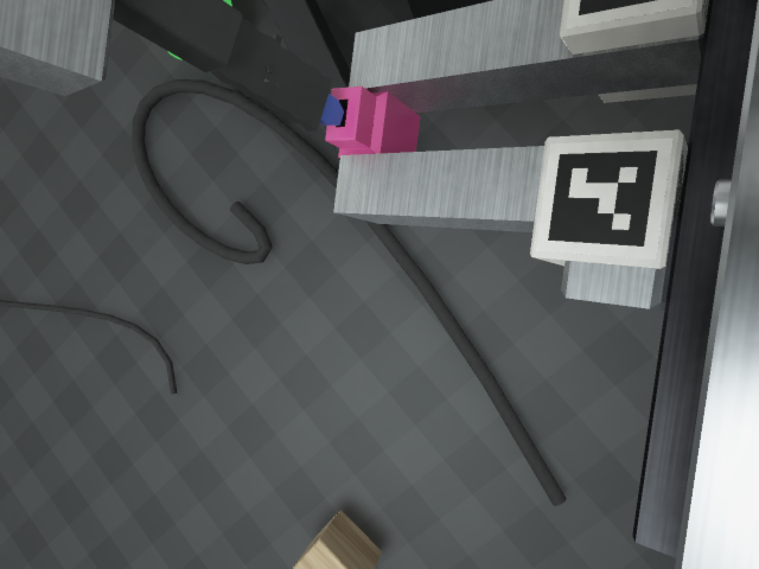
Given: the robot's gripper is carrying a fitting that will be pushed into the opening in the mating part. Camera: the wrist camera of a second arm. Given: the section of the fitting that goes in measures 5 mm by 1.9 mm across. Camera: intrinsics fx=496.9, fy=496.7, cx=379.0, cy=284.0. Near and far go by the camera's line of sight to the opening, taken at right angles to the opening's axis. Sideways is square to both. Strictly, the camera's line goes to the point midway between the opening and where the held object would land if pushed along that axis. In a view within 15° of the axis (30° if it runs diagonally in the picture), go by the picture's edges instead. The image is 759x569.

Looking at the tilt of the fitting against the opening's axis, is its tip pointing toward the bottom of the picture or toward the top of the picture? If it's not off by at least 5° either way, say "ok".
ok
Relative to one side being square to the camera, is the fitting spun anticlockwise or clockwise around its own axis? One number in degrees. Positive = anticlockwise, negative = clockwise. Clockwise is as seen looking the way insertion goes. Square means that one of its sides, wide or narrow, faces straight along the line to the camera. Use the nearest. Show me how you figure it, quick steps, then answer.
Across its tip, its midline runs from [338, 125] to [342, 112]
Square to the camera, that would run from [336, 125] to [343, 112]
So it's rolled about 23° anticlockwise
So: 23
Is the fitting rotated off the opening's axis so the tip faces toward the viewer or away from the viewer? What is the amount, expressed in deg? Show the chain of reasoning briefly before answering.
If it were straight, the fitting would be seen about 39° from end-on
It's seen about 58° from end-on
Its rear end leans 58 - 39 = 19° away from the viewer, so its tip points toward the viewer
So: Toward, 19°
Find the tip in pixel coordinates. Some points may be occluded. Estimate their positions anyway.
[340, 118]
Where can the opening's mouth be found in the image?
[342, 113]
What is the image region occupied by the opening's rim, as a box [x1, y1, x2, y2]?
[335, 98, 348, 127]
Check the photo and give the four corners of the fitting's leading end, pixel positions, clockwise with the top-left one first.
[340, 112], [344, 111], [339, 125], [336, 125]
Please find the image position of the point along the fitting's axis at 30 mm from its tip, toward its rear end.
[189, 22]
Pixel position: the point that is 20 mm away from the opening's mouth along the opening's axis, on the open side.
[269, 69]
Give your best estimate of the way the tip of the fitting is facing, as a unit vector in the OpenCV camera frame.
[0.68, 0.24, 0.69]
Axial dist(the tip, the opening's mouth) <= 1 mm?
Yes
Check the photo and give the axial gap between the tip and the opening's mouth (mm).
0.5 mm
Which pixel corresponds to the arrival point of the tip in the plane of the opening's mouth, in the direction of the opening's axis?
[341, 119]
